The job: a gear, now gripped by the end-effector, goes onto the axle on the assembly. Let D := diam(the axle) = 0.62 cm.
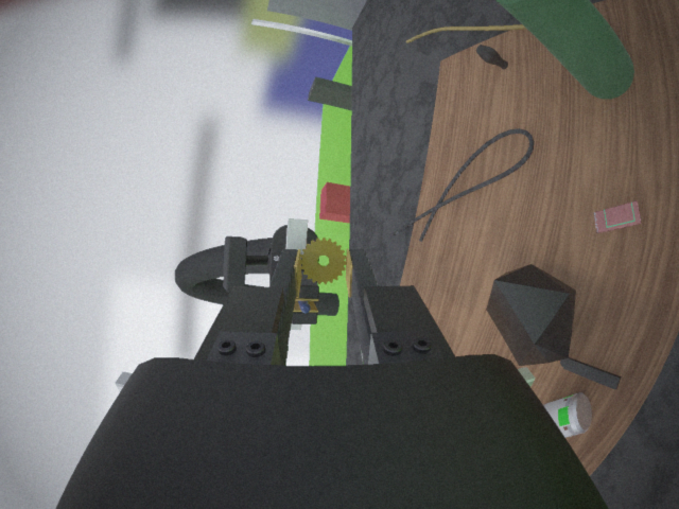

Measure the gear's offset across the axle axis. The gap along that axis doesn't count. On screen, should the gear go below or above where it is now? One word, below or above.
below

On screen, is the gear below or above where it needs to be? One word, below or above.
above

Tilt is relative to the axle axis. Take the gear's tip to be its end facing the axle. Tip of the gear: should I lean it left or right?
Left.

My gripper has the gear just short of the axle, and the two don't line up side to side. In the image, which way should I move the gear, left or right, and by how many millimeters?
Left, 9.6 mm
